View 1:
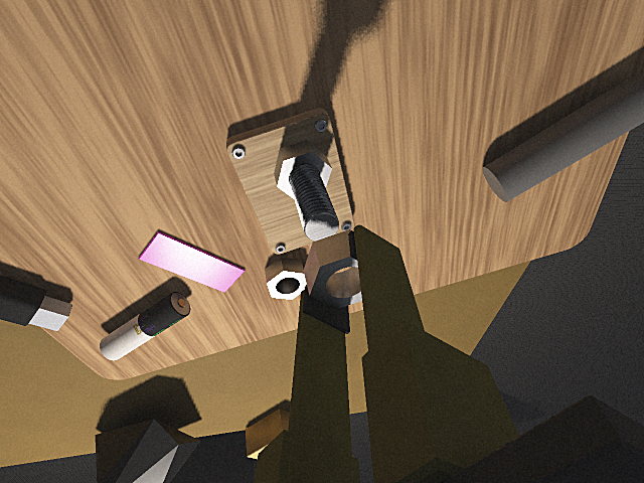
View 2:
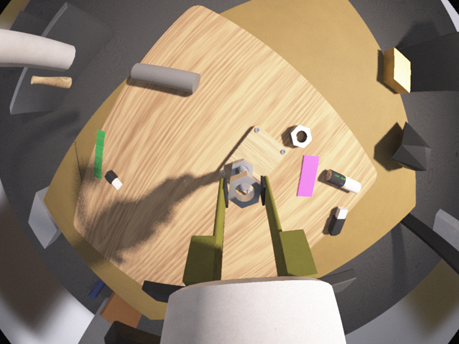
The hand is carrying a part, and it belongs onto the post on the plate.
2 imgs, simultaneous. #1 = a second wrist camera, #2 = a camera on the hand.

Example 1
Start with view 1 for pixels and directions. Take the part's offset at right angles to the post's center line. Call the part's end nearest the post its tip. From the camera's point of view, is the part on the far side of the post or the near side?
The far side

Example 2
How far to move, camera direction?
3.1 mm toward the camera.

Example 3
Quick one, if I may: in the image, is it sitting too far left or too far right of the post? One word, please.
right
